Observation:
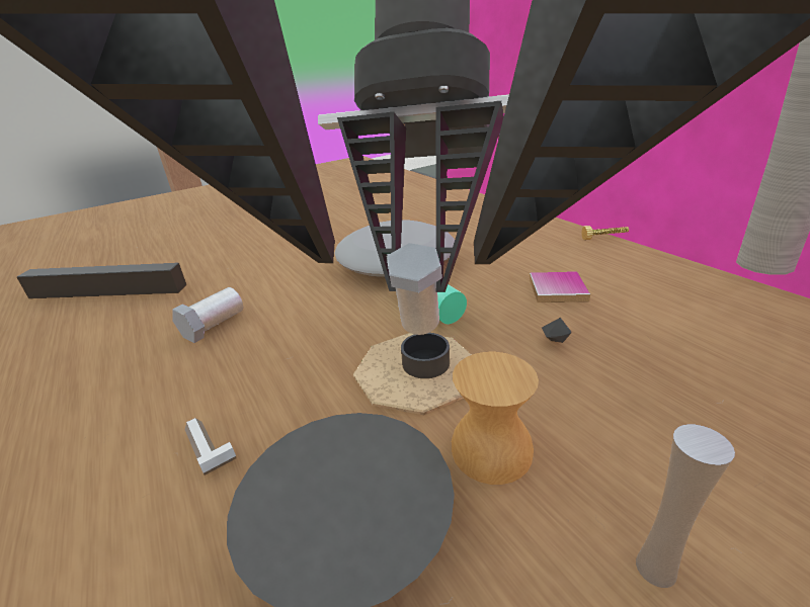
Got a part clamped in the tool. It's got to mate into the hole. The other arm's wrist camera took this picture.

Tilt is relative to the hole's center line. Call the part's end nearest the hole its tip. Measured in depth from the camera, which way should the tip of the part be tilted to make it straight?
Toward the camera

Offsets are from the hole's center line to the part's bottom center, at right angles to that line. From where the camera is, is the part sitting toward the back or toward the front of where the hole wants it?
front

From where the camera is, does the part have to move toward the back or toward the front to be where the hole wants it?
back

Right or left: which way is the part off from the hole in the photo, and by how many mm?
Left, 2.0 mm

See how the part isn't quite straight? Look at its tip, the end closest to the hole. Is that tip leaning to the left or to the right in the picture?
Right

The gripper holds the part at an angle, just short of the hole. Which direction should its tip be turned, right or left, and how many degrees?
Left, 2.1 degrees

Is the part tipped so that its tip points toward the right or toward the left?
Its tip points toward the right.
